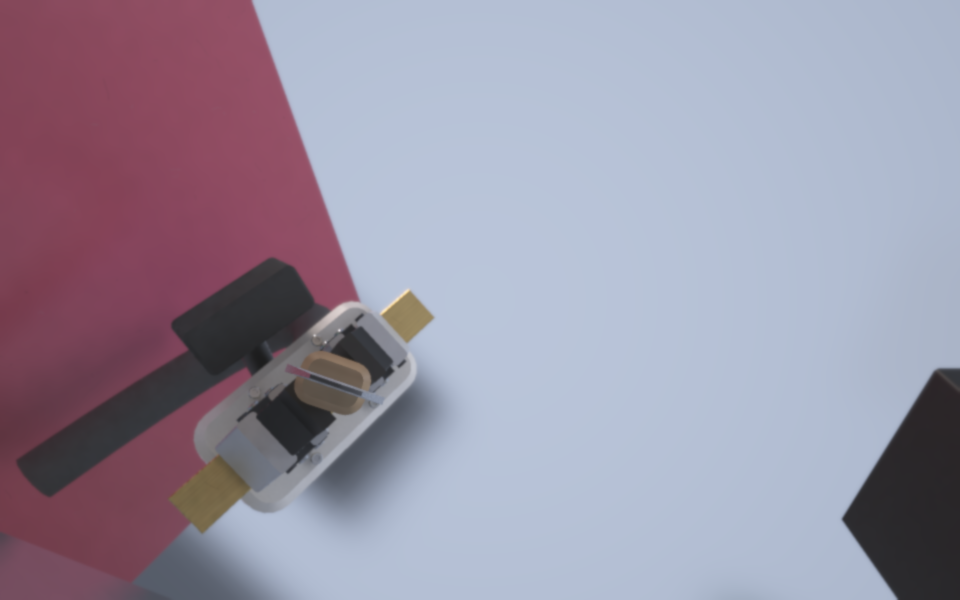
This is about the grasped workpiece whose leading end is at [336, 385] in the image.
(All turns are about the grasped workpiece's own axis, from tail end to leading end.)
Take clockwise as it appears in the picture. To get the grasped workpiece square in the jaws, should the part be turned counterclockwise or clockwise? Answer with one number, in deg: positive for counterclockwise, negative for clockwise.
-27
